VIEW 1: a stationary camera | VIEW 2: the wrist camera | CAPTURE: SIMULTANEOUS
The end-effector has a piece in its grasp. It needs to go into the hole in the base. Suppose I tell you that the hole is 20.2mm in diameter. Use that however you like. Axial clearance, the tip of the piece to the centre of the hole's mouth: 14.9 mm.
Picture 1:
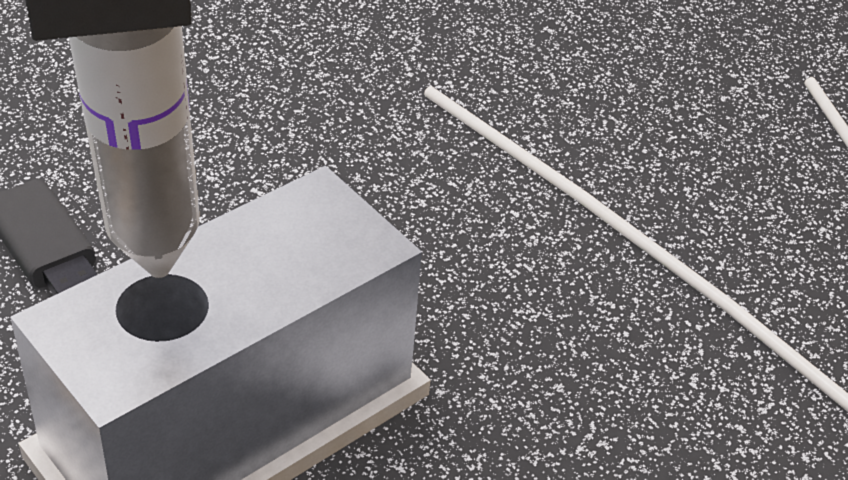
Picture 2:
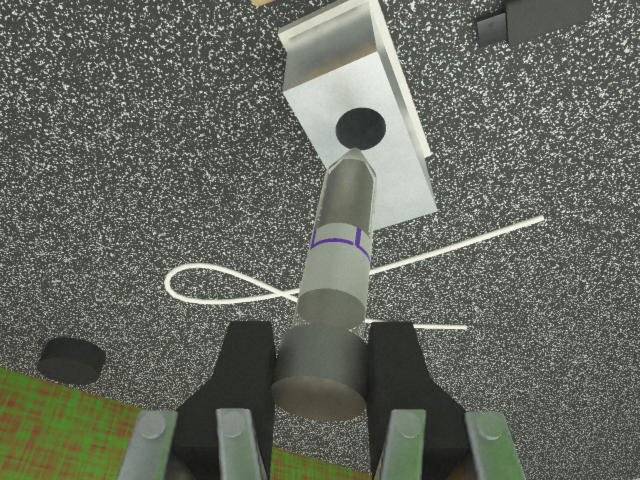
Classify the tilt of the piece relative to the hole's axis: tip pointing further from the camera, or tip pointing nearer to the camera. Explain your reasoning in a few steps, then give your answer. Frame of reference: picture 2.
If it were straight, the piece would be seen about 37° from end-on
It's seen about 35° from end-on
Its back end leans 37 - 35 = 2° nearer to the camera, so its tip points further from the camera
Answer: further
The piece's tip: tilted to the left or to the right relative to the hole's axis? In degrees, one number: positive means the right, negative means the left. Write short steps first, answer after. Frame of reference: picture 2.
Tip at (355, 152)
50 mm back along its center line: (340, 249)
If it were straight, that would be at (363, 253)
The difference has a component of 22.3 px to the left
At about 3.32 px/mm, that's 22.3 / 3.32 = 6.7 mm
Its back end leans asin(6.7 / 50) = 8° that way, so its tip points to the right
Answer: 8
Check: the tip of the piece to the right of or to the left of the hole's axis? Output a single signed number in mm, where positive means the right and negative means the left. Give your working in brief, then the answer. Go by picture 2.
Tip at (355, 152), hole at (360, 129)
Gap along the axis ≈ 14.9 mm
Pushed straight in, it lands at (353, 130)
Its miss has a component of 7.4 px to the left
Scale that way ≈ 2.53 px/mm
Offset = 7.4 / 2.53 = 2.9 mm
Answer: -2.9
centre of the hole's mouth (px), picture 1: (162, 307)
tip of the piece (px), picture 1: (159, 268)
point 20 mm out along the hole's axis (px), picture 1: (155, 241)
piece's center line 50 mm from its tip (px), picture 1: (136, 104)
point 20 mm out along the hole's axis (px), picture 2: (363, 161)
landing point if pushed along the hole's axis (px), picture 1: (164, 316)
